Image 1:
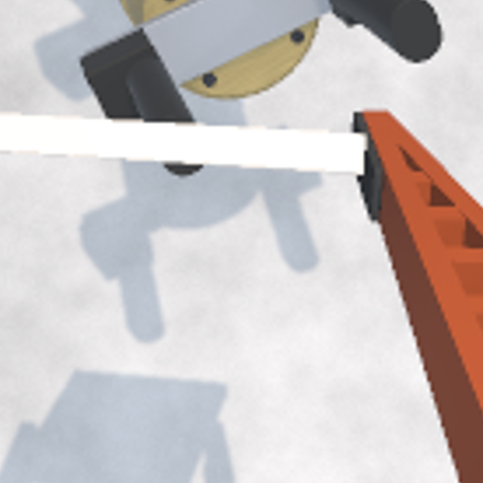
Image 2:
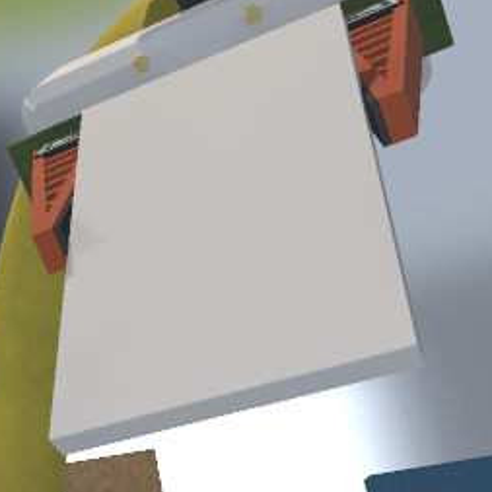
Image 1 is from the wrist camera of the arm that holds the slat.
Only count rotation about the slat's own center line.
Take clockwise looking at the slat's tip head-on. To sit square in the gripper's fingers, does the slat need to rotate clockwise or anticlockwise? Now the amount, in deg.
Clockwise, 3°
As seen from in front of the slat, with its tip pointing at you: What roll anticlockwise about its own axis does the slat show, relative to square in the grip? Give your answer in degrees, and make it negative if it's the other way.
3
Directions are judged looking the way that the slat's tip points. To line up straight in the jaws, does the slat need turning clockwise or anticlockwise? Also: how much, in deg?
Anticlockwise, 3°
